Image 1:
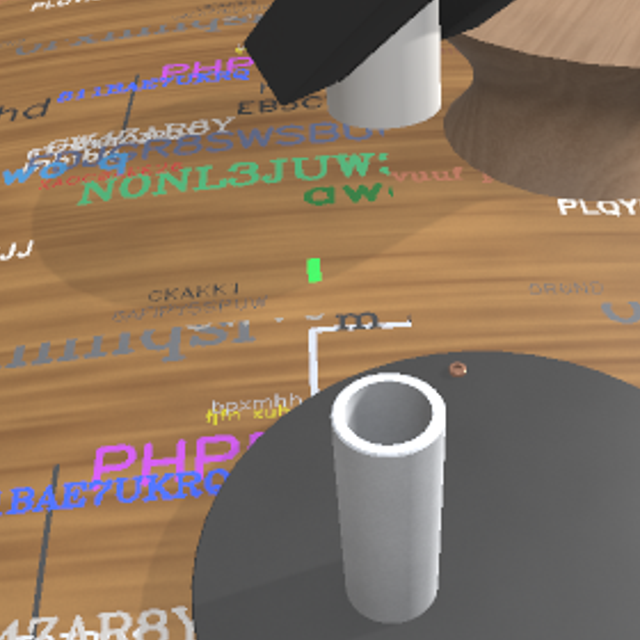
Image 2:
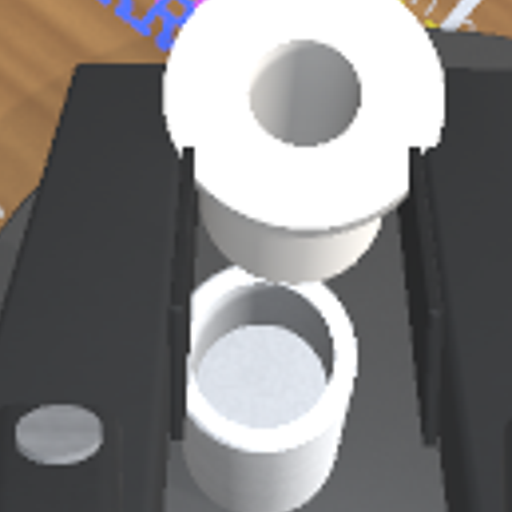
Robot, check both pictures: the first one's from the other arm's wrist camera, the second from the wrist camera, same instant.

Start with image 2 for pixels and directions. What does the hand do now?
Tilt the gripped insert's top 4° down in the image, pivoting on its leading end. Move the gripped insert 2 mm left and 2 mm down in the image. Then guide it straight in.

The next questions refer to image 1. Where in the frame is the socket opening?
[388, 412]

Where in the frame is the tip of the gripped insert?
[384, 104]

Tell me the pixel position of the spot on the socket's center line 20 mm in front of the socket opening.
[386, 323]

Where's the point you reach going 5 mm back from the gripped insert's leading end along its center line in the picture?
[382, 70]

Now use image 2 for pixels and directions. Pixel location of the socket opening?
[262, 354]

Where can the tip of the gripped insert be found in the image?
[291, 194]

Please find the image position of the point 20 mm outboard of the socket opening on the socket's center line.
[263, 313]

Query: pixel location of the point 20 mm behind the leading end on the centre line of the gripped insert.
[303, 102]

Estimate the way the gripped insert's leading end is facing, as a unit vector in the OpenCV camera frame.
[-0.01, 0.48, 0.88]

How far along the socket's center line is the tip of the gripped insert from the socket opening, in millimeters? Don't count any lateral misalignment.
57 mm

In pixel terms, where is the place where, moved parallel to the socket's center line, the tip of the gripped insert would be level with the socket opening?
[281, 338]

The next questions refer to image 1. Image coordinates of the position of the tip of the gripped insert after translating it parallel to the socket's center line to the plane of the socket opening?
[390, 401]
